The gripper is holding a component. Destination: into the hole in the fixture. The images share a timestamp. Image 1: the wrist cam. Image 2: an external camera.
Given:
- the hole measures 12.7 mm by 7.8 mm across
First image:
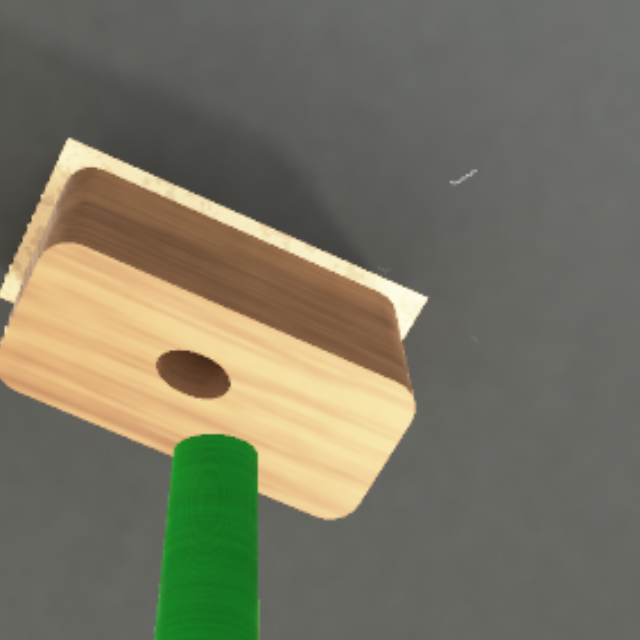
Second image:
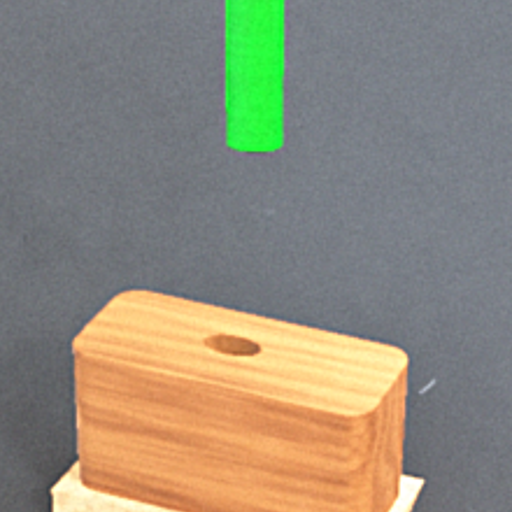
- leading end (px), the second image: (254, 146)
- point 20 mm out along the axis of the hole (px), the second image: (232, 260)
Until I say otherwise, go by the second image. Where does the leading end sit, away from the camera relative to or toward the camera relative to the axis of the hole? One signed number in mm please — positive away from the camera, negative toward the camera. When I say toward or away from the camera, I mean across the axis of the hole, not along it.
10.6
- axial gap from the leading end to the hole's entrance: 40.2 mm
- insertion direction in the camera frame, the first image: [0.07, -0.44, 0.89]
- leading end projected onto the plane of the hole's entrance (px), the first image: (222, 317)
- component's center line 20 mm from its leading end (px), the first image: (211, 541)
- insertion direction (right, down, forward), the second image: [-0.08, 0.82, 0.56]
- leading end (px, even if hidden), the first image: (215, 452)
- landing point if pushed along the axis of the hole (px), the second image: (253, 319)
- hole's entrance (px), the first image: (193, 374)
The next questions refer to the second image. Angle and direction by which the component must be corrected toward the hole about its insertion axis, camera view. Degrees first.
23° clockwise
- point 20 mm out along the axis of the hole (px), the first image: (187, 439)
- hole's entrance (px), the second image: (232, 345)
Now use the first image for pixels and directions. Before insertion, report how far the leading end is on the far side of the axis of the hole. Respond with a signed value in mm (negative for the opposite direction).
-10.7
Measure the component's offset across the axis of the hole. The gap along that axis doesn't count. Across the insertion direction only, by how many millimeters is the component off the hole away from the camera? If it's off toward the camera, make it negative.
-10.7 mm
